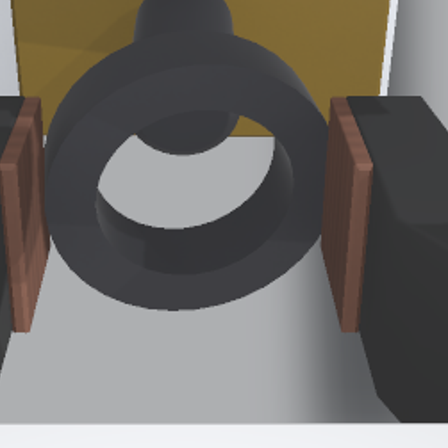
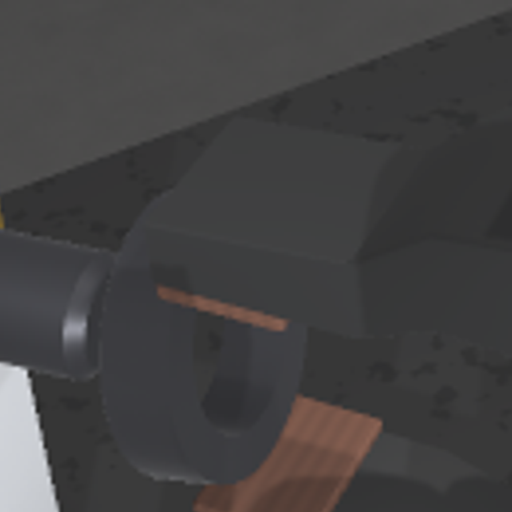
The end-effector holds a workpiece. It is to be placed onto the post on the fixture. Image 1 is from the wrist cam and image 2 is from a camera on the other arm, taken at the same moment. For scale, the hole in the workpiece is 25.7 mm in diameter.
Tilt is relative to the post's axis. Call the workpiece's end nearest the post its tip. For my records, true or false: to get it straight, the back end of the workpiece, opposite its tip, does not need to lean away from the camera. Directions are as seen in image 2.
False
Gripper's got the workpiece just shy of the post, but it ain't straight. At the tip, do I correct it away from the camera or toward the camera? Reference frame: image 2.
Toward
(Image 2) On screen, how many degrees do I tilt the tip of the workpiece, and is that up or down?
6°, up
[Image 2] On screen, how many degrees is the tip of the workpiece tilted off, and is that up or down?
6°, down
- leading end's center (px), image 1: (183, 153)
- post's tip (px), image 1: (182, 114)
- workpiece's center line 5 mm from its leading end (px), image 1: (190, 174)
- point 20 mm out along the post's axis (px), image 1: (180, 197)
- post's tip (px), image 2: (109, 318)
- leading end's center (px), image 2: (176, 330)
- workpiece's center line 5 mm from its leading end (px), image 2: (210, 333)
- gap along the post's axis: 10 mm
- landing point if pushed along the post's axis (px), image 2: (110, 315)
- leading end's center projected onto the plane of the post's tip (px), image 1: (184, 116)
